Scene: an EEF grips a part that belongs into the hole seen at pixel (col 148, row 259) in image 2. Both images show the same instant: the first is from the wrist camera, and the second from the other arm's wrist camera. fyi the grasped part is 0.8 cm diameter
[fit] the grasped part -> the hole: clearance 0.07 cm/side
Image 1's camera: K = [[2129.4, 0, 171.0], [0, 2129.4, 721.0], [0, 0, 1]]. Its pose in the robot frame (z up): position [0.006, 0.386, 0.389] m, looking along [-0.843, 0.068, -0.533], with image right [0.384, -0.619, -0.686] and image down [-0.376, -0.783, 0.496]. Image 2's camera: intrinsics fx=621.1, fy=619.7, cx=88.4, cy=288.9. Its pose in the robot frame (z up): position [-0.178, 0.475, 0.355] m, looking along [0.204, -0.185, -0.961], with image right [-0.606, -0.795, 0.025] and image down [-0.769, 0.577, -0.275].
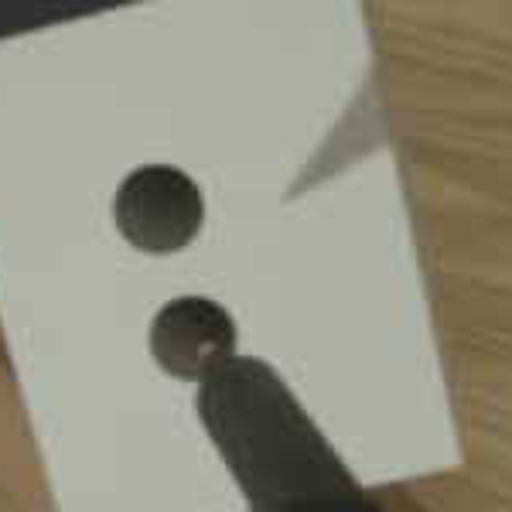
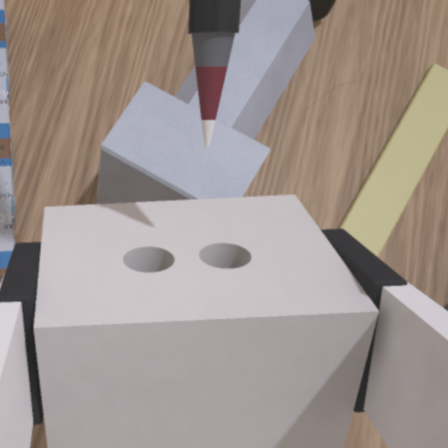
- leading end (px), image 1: (206, 347)
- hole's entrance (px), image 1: (158, 209)
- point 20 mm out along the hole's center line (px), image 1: (138, 256)
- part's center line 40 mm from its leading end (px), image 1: (291, 477)
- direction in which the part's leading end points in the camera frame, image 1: [-0.15, -0.41, 0.90]
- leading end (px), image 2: (206, 146)
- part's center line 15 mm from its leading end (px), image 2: (212, 52)
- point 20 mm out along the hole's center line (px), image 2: (149, 153)
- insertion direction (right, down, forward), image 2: [0.04, 0.84, 0.55]
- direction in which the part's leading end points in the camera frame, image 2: [0.01, 0.94, 0.33]
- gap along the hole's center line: 19.3 mm
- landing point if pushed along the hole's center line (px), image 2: (200, 246)
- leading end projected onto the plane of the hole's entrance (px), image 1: (219, 296)
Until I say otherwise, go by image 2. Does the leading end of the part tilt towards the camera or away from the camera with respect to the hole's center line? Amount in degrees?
towards, 14°
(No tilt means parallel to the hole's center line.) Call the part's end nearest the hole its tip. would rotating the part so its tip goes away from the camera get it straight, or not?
yes
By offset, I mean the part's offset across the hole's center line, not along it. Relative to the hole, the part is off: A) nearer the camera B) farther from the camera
B
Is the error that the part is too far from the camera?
Yes
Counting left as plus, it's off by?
-9.4 mm
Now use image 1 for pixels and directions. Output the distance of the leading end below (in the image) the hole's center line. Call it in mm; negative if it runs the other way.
8.8
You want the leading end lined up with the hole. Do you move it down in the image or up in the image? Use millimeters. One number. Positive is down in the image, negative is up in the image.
-8.8
